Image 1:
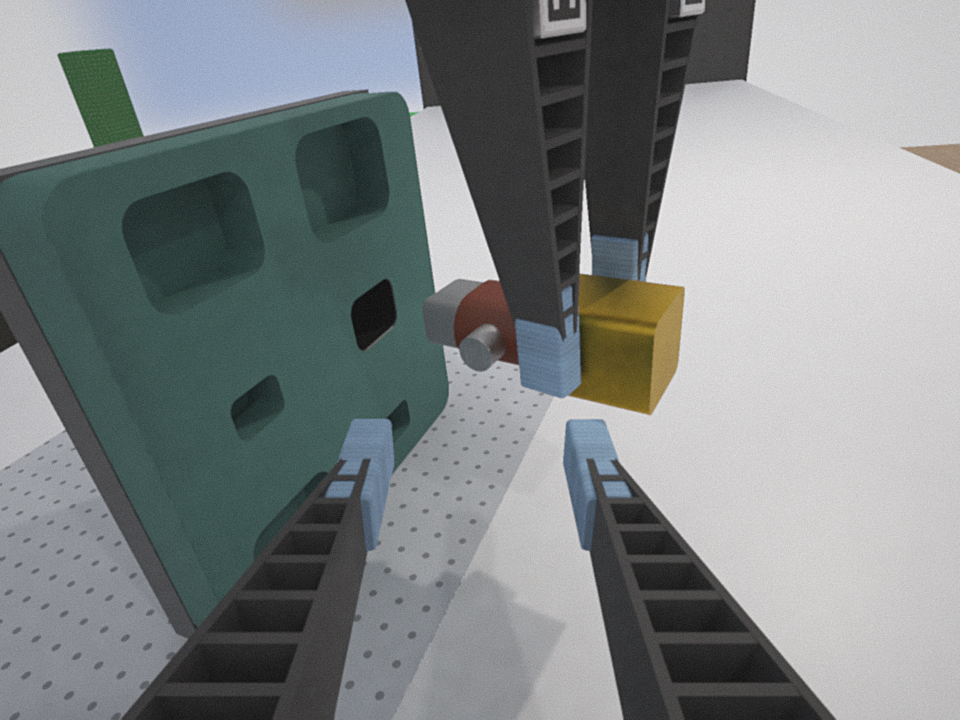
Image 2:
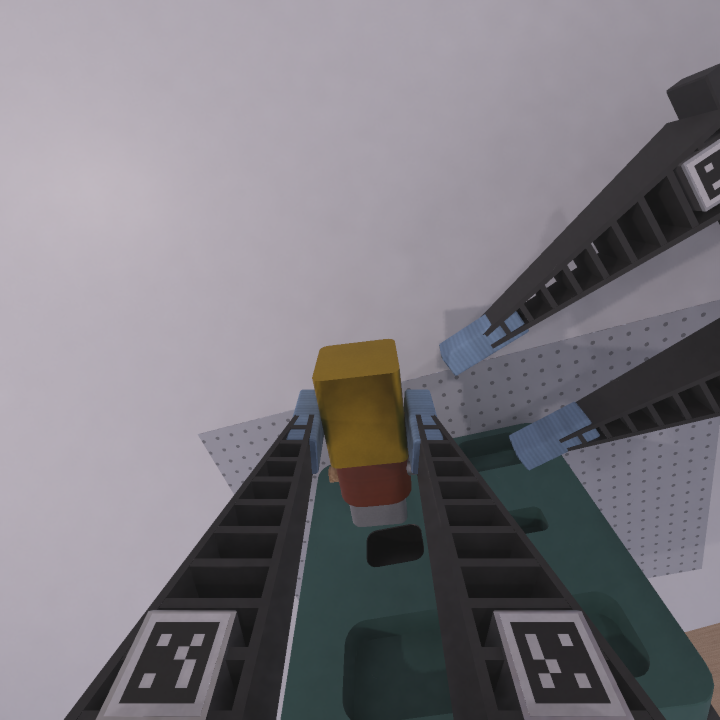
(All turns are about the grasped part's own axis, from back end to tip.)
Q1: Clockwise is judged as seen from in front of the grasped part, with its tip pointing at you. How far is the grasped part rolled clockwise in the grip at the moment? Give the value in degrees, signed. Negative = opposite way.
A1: -0.1
